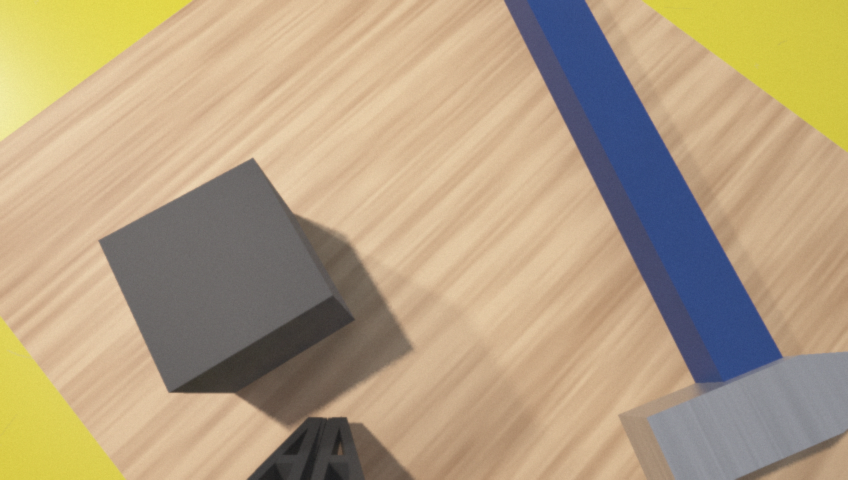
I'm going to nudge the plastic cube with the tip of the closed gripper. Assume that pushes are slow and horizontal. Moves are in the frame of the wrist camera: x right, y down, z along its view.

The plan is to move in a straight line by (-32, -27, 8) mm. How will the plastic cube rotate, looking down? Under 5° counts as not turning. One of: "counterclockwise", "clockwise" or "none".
clockwise

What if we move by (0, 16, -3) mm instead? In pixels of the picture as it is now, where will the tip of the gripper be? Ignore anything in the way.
(325, 477)

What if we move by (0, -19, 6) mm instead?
(331, 360)
